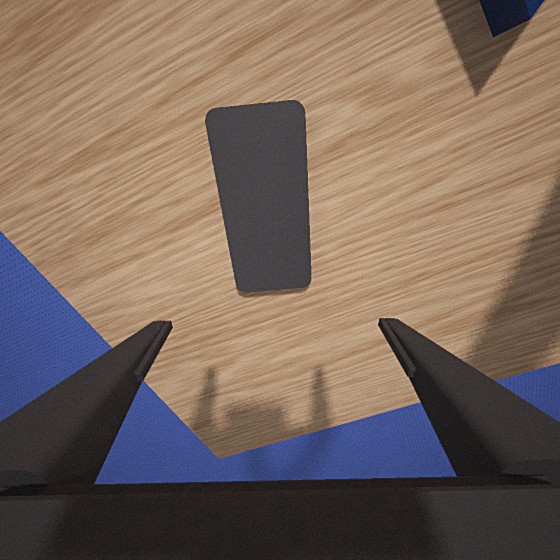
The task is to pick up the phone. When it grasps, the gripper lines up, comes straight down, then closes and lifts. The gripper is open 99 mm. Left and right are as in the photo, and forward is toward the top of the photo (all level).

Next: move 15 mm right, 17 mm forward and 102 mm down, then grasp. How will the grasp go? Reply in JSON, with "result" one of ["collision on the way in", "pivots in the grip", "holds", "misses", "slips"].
{"result": "collision on the way in"}

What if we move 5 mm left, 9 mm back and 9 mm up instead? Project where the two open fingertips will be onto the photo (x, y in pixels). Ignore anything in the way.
(158, 350) and (370, 347)

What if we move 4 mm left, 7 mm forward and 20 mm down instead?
(175, 291) and (360, 289)
